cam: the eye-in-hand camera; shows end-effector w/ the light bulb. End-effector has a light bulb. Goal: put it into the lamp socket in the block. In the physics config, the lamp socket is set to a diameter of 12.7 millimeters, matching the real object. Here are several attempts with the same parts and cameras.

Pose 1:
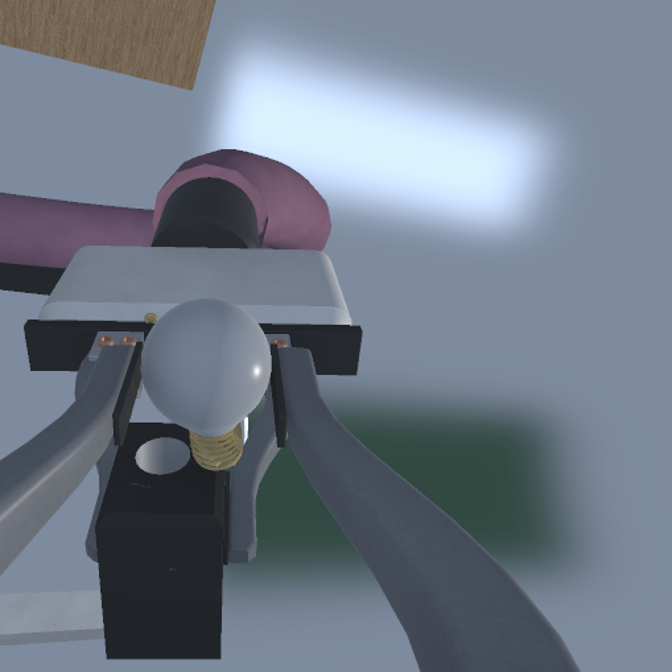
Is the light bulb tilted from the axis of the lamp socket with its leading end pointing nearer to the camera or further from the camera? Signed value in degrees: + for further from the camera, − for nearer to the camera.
12

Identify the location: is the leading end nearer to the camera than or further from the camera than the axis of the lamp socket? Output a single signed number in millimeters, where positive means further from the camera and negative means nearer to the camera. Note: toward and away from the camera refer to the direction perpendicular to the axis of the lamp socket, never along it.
-1.6
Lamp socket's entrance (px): [163, 455]
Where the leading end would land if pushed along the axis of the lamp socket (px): [217, 457]
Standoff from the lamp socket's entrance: 2.1 mm

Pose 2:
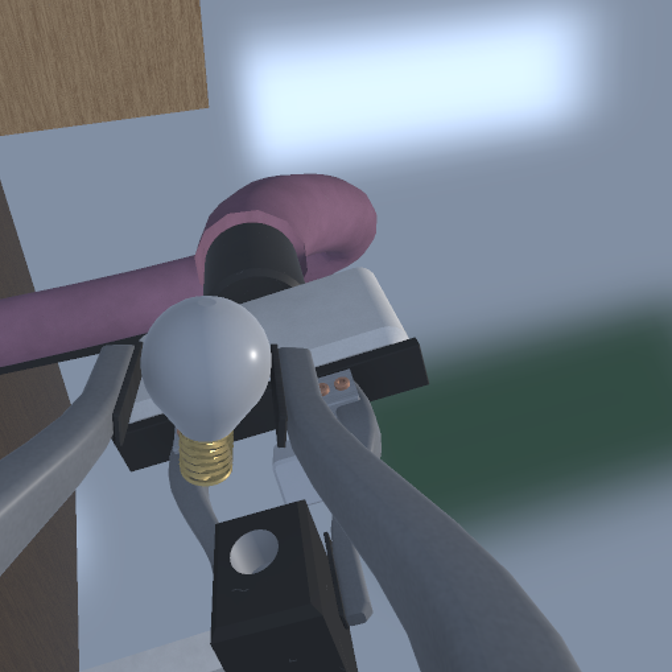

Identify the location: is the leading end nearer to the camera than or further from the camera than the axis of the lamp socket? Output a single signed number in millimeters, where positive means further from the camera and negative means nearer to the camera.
-4.5
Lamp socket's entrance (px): [254, 551]
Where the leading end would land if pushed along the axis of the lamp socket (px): [252, 568]
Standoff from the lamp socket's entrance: 31.9 mm

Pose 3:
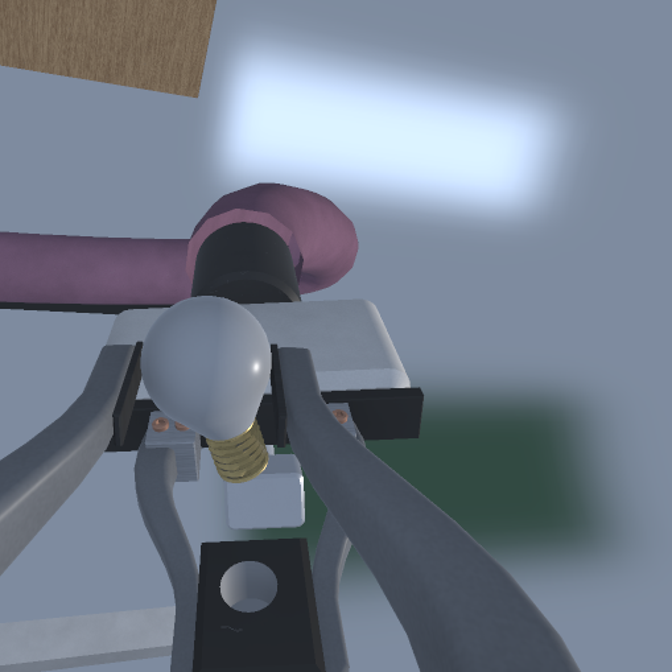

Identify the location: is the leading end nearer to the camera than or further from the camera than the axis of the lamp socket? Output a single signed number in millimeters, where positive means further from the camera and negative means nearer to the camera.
9.6
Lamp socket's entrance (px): [248, 585]
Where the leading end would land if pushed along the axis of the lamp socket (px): [248, 549]
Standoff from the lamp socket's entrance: 24.8 mm

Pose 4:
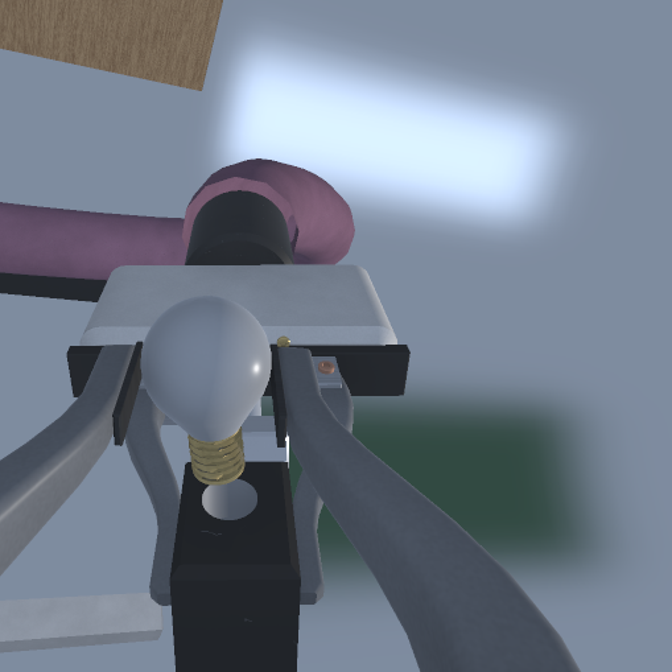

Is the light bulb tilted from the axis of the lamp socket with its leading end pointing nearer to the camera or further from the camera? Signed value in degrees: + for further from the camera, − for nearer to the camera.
0

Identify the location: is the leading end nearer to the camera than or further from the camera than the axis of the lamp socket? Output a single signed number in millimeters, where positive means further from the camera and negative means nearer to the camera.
0.3
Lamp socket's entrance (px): [229, 498]
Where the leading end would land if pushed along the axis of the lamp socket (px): [219, 497]
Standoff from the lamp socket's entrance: 8.6 mm

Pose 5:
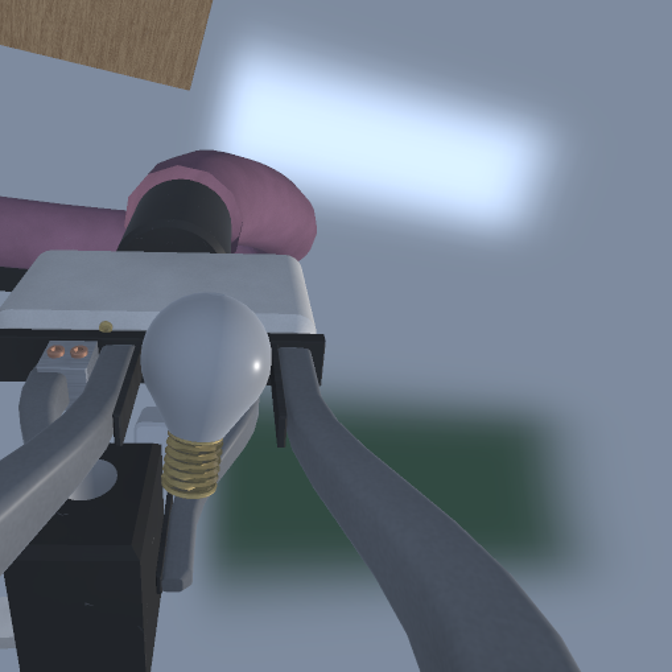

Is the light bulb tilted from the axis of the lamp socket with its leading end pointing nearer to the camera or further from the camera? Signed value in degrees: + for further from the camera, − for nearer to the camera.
-15

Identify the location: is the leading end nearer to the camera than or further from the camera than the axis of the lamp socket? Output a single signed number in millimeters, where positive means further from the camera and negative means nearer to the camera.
-9.9
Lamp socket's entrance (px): [87, 478]
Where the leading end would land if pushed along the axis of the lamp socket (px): [188, 498]
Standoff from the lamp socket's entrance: 3.4 mm

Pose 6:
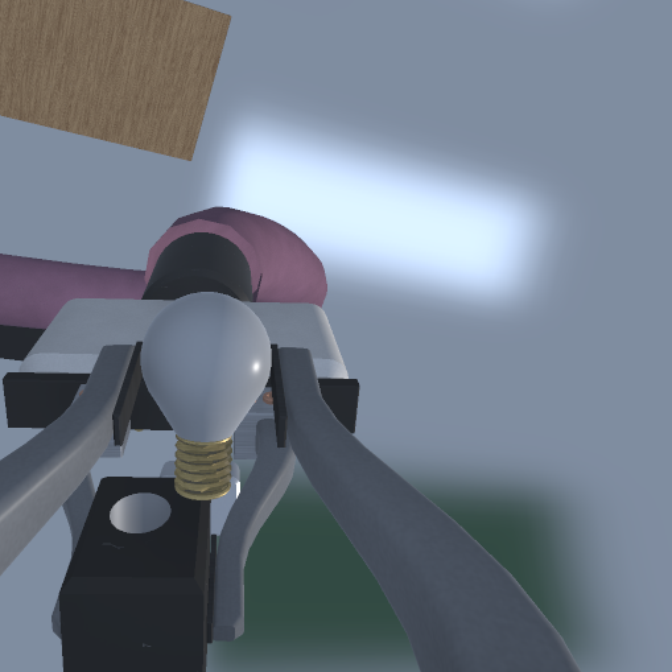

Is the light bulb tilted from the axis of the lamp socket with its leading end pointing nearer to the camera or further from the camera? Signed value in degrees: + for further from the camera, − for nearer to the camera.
-10

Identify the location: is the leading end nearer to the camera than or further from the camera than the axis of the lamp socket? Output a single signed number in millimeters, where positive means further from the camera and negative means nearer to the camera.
-2.3
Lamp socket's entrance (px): [140, 512]
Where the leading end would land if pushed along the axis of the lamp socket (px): [202, 515]
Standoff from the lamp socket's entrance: 6.8 mm
